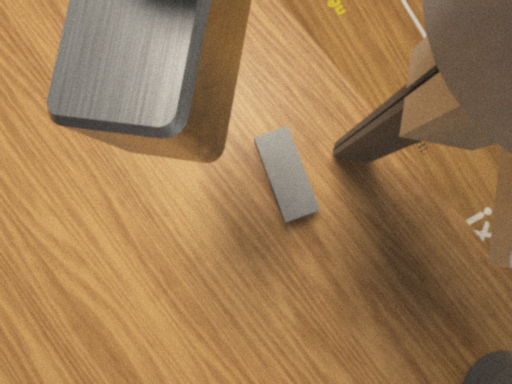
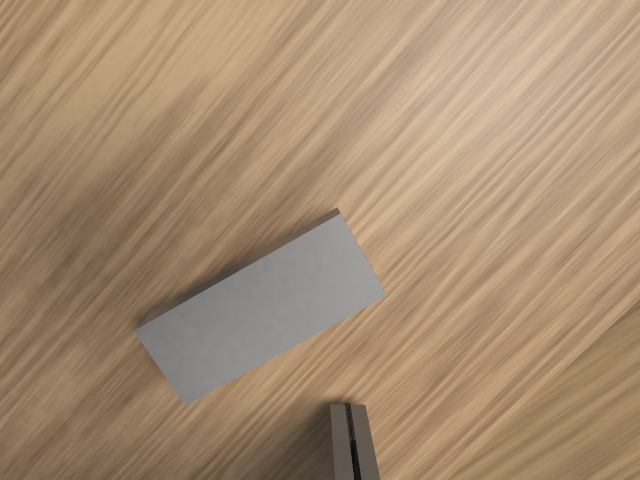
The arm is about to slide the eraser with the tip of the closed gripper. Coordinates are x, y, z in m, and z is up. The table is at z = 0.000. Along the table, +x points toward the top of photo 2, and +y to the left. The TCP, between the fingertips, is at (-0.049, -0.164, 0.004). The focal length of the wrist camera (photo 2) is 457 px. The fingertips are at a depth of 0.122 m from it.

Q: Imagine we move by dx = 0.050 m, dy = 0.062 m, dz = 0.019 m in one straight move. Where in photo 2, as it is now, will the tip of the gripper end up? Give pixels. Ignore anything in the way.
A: (52, 284)

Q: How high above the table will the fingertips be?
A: 0.023 m

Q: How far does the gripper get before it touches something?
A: About 0.024 m

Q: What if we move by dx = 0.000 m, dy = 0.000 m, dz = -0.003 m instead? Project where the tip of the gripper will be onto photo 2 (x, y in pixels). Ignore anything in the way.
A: (345, 434)

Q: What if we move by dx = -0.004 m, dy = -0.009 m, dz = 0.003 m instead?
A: (380, 463)
